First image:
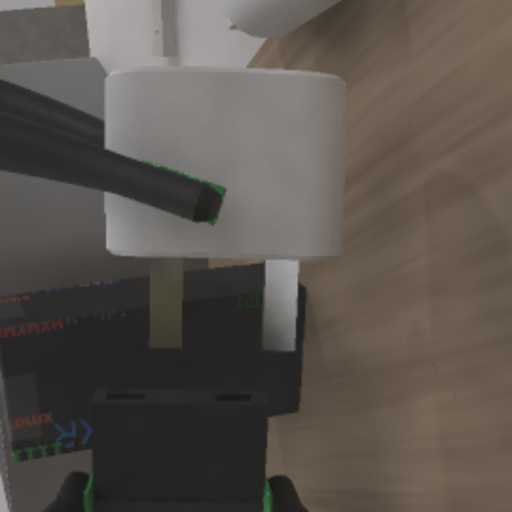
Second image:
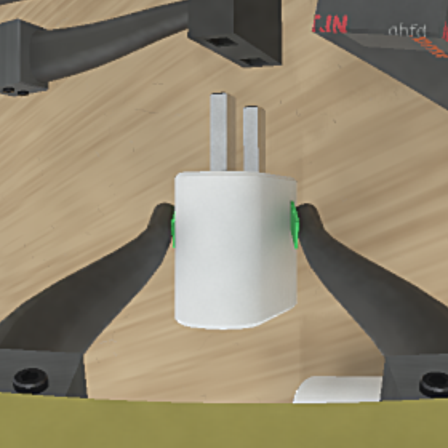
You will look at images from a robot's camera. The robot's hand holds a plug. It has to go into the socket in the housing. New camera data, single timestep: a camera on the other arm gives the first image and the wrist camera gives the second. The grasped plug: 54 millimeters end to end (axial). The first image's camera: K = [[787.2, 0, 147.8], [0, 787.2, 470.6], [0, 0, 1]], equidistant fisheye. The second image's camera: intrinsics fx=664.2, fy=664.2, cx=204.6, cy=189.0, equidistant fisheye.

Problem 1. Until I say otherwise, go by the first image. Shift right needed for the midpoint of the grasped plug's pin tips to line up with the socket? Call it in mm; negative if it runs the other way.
-8.1
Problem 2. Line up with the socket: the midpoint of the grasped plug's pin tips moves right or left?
left
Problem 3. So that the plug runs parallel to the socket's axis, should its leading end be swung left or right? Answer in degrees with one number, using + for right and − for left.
0
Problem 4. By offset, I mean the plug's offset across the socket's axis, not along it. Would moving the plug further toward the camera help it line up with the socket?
No
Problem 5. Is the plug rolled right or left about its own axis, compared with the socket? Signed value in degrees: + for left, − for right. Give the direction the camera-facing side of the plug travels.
0
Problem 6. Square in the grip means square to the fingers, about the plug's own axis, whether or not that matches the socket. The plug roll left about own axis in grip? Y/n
no
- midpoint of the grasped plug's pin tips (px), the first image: (221, 349)
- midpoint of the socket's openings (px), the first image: (180, 396)
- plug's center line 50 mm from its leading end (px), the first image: (226, 93)
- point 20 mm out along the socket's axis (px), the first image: (181, 298)
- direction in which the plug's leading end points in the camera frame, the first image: [0.00, 0.94, 0.35]
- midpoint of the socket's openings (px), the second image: (239, 52)
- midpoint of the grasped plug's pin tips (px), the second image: (239, 101)
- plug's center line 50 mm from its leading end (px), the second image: (239, 300)
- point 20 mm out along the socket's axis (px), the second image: (239, 134)
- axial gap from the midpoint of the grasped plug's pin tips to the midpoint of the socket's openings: 10.6 mm
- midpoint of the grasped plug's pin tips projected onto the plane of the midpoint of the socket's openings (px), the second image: (239, 60)
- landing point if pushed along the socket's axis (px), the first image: (220, 401)
